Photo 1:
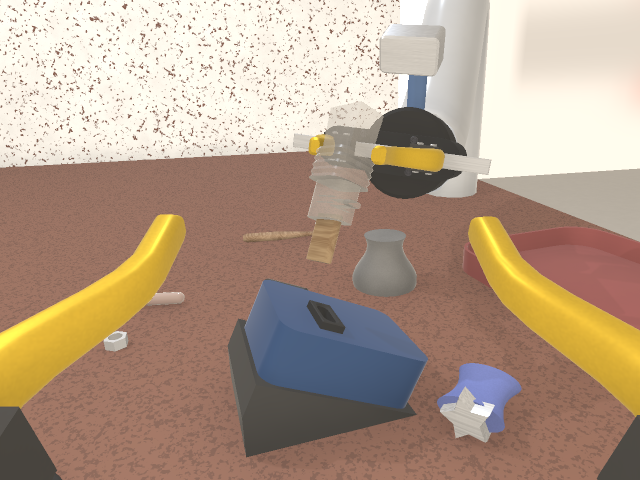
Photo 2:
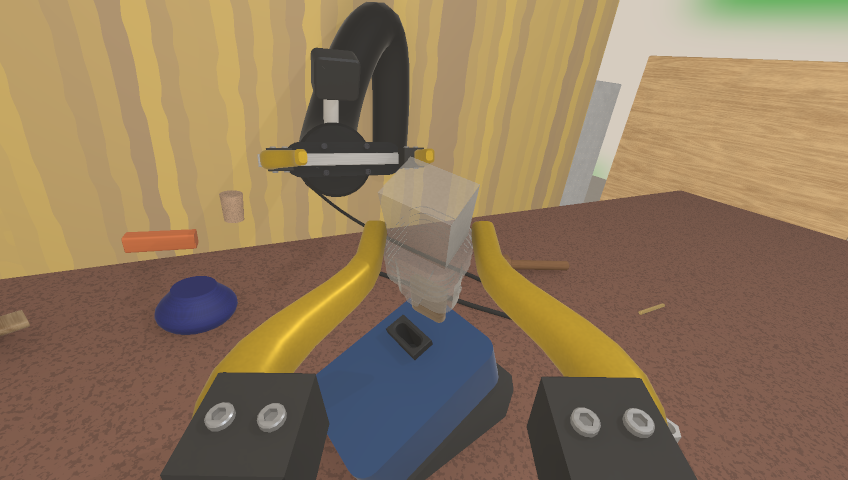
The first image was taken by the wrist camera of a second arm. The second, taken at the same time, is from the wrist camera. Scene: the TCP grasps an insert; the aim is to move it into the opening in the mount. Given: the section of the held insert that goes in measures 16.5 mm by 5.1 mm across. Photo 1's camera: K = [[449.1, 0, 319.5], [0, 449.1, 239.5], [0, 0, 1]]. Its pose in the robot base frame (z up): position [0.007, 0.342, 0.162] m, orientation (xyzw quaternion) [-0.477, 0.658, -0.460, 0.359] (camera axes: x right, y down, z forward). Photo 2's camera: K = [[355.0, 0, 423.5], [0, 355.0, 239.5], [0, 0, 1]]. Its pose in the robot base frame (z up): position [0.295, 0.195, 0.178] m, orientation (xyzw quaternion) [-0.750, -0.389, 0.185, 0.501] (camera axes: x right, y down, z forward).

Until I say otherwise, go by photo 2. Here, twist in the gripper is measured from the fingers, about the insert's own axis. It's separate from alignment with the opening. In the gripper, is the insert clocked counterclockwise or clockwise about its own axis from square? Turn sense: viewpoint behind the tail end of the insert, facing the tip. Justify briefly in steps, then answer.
Across its tip, its midline runs from (413, 303) to (443, 320)
Square in the fingers, that would run from (411, 311) to (445, 311)
So it's rolled about 30° clockwise
So: Clockwise
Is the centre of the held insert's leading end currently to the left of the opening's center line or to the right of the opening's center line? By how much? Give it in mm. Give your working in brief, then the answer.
Tip at (428, 311), opening at (407, 333)
Gap along the axis ≈ 19.7 mm
Pushed straight in, it lands at (437, 336)
Its miss has a component of 26.6 px right
Scale that way ≈ 2.06 px/mm
Offset = 26.6 / 2.06 = 12.9 mm
So: Right, 12.9 mm
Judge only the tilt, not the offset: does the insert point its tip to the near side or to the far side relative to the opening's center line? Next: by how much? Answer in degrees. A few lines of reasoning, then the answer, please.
Tip at (428, 311)
50 mm back along its center line: (428, 248)
If it were straight, that would be at (397, 227)
The difference has a component of 25.4 px to the near side
At about 1.86 px/mm, that's 25.4 / 1.86 = 13.7 mm
Its tail end leans asin(13.7 / 50) = 16° that way, so its tip points to the far side
So: Far side, 16°
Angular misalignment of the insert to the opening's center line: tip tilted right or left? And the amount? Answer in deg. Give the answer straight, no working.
Left, 8°
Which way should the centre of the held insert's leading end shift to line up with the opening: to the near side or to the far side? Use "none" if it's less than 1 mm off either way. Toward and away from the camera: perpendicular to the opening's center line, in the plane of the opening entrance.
Far side
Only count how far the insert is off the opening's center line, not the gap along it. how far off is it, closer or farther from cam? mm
closer, 8.3 mm
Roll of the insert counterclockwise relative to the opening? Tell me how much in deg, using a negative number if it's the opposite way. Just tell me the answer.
17
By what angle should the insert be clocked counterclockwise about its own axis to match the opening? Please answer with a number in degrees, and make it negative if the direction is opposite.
-17
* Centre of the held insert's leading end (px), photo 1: (318, 261)
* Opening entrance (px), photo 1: (327, 312)
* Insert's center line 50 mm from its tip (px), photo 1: (343, 164)
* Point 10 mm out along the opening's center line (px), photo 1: (335, 294)
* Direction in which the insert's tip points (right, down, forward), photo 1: [-0.25, 0.96, -0.10]
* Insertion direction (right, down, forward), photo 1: [-0.38, 0.91, 0.18]
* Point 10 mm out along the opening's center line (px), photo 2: (402, 322)
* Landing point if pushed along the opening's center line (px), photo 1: (303, 297)
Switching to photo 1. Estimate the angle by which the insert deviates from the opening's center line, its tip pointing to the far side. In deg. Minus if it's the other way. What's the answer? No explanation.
-15
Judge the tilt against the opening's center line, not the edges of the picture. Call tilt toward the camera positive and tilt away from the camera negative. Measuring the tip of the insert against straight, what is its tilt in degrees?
+15°
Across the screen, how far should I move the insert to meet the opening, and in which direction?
13.5 mm to the right
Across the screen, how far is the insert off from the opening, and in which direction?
13.5 mm to the left
